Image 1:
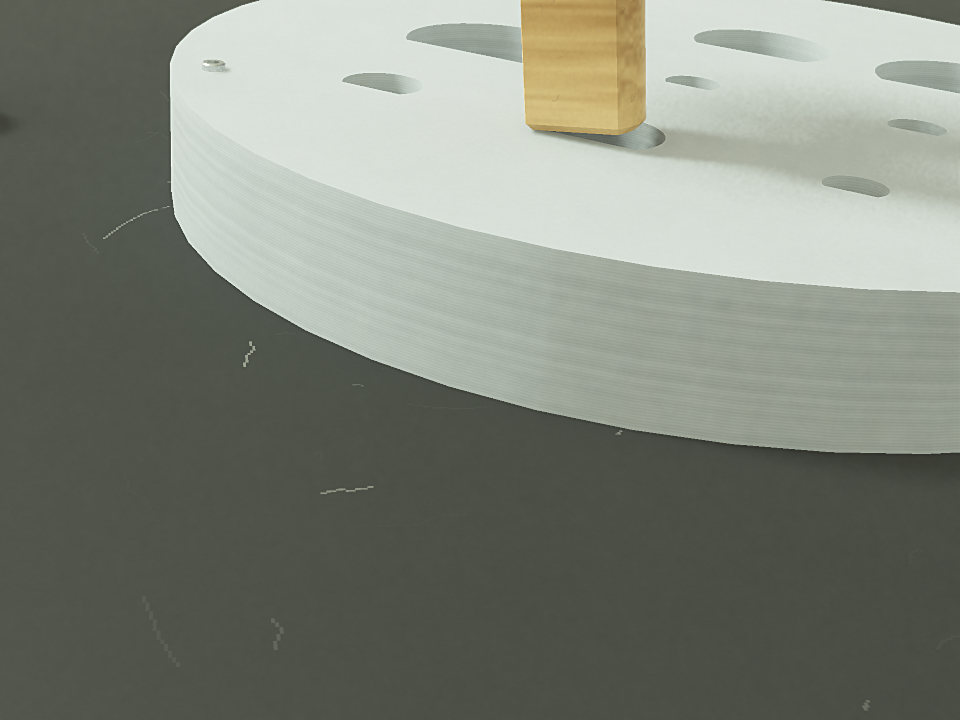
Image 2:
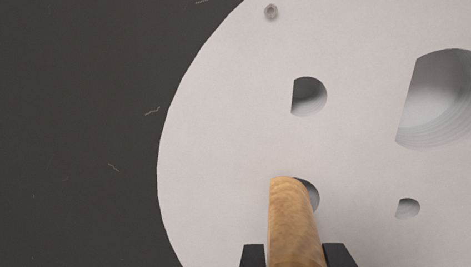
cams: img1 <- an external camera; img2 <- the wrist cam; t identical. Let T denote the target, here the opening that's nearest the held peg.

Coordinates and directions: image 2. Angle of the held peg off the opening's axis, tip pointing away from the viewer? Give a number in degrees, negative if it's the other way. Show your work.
If it were straight, the held peg would be seen about 37° from end-on
It's seen about 29° from end-on
Its tail end leans 37 - 29 = 8° toward the viewer, so its tip points away from the viewer
So: 8

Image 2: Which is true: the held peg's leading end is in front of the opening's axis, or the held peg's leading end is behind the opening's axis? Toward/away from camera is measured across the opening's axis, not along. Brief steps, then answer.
Image 2: tip at (283, 197), opening at (292, 199)
Image 1: tip at (585, 126), opening at (602, 131)
Let g be the gap along the axis, d the offset away from image 2's camera, and s the offset to the right in image 2
s ≈ -3.8 mm
In image 2 it looks -0.9 mm out along the axis: 0.61 g + 0.79 d + 0.02 s = -0.9
In image 1 it looks 0.5 mm out along the axis: 0.96 g - 0.06 d + 0.27 s = 0.5
Solving: g = 1.5 mm, d = -2.2 mm
So: In front

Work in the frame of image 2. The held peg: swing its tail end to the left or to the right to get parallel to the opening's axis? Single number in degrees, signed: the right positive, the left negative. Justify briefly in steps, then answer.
Tip at (283, 197)
30 mm back along its center line: (287, 246)
If it were straight, that would be at (286, 258)
The difference has a component of 1.9 px to the right
At about 3.3 px/mm, that's 1.9 / 3.3 = 0.6 mm
Its tail end leans asin(0.6 / 30) = 1° that way, so its tip points to the left
So: -1
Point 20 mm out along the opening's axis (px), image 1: (616, 12)
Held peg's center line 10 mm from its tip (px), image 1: (584, 66)
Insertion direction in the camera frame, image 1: [-0.08, 0.90, 0.43]
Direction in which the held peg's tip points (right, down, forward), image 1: [0.05, 0.93, 0.37]
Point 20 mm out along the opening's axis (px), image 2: (296, 236)
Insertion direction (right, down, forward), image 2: [0.12, -0.42, 0.90]
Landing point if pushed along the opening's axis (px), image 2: (283, 195)
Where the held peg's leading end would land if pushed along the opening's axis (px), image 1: (584, 134)

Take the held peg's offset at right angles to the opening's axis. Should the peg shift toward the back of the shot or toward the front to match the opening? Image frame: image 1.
Toward the back

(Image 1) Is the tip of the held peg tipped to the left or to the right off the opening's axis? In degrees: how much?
8° right
